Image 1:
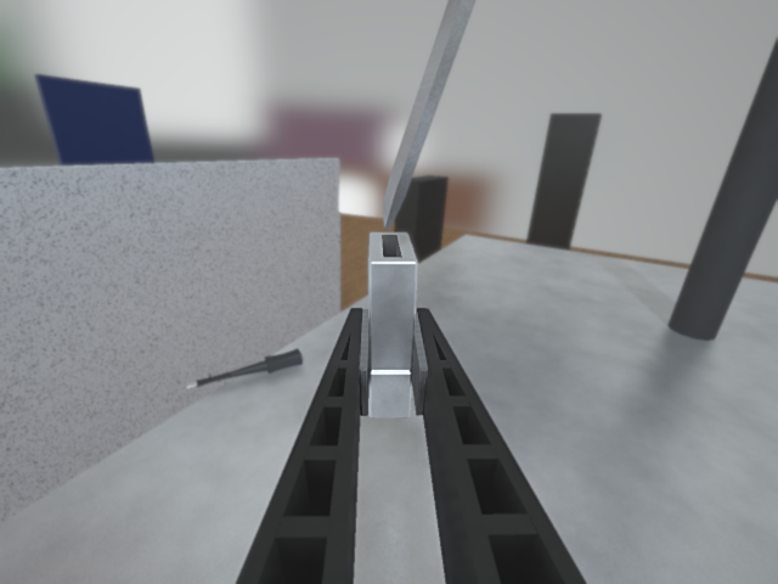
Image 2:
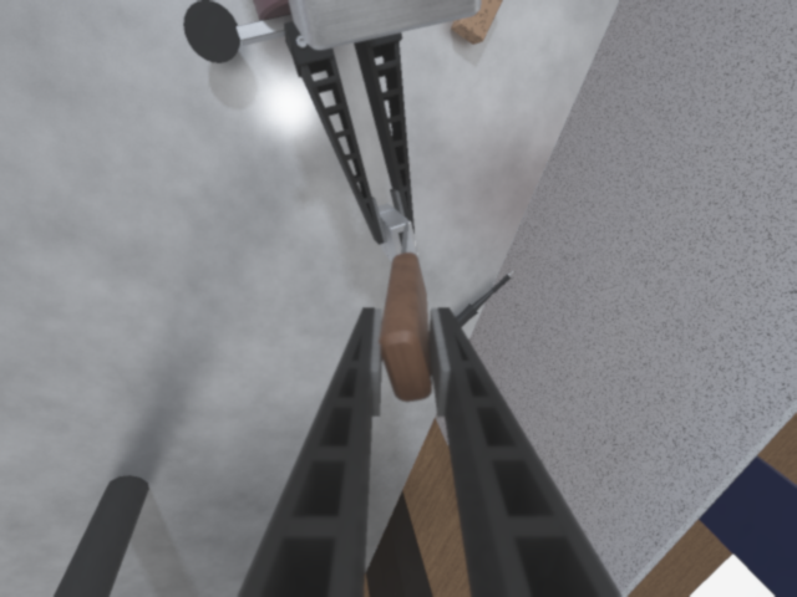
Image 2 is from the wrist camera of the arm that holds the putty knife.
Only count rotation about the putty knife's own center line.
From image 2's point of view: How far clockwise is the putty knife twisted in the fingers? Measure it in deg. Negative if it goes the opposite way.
-15
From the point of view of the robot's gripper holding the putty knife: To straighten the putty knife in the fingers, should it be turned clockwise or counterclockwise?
Clockwise
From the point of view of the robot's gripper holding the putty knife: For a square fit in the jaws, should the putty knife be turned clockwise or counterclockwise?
Clockwise
